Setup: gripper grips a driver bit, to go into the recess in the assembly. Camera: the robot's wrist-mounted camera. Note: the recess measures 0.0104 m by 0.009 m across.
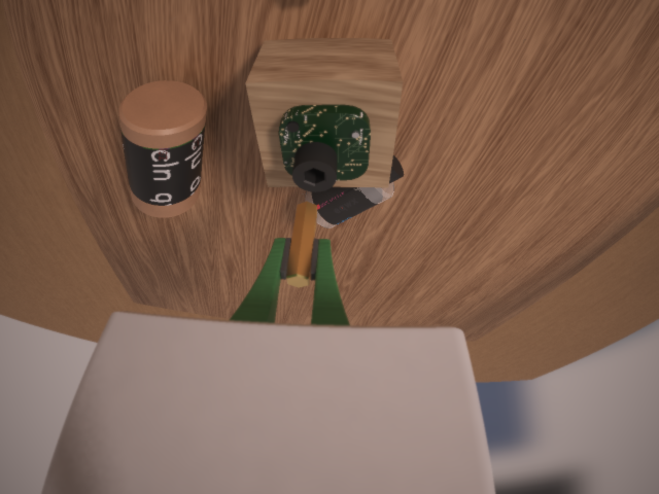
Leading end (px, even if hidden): (307, 208)
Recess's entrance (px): (314, 177)
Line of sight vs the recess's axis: 46°
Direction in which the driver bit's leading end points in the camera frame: [0.06, -0.80, 0.59]
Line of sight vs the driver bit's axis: 48°
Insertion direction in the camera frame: [0.03, -0.84, 0.55]
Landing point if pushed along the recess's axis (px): (309, 184)
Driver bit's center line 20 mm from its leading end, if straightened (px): (304, 246)

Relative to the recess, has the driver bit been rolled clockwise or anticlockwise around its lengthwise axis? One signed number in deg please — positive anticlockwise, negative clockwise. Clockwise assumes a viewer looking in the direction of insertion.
-1

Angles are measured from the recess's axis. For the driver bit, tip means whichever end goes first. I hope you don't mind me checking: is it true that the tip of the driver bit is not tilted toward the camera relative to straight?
Yes

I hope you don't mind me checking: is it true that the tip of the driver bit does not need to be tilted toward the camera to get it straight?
No

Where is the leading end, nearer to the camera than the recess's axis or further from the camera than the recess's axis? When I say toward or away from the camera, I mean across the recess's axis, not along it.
Further

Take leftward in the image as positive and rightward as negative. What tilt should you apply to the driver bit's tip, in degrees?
2°

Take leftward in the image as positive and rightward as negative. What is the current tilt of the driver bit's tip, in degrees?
-2°
